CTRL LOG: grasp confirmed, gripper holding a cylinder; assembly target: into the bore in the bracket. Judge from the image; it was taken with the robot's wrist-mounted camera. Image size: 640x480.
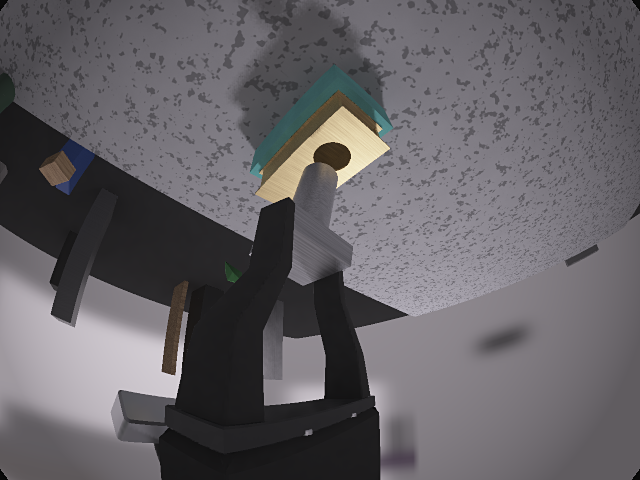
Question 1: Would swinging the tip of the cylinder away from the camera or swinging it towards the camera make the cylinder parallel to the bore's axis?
towards

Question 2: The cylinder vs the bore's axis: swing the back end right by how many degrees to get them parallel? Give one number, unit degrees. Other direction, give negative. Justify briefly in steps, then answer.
Tip at (320,175)
50 mm back along its center line: (302,240)
If it were straight, that would be at (323,247)
The difference has a component of 20.0 px left
At about 2.14 px/mm, that's 20.0 / 2.14 = 9.3 mm
Its back end leans asin(9.3 / 50) = 11° that way, so its tip points right
So: +11

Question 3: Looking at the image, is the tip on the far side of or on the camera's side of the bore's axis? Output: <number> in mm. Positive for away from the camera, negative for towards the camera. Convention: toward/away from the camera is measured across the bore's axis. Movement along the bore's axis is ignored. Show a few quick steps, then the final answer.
Tip at (320,175), bore at (332,157)
Gap along the axis ≈ 21.3 mm
Pushed straight in, it lands at (319,154)
Its miss has a component of 4.3 px towards the camera
Scale that way ≈ 1.17 px/mm
Offset = 4.3 / 1.17 = 3.7 mm
So: -3.7
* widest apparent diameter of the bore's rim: 38 px
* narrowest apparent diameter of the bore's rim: 29 px
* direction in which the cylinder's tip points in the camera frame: [0.17, -0.78, 0.61]
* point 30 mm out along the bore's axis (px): (335,189)
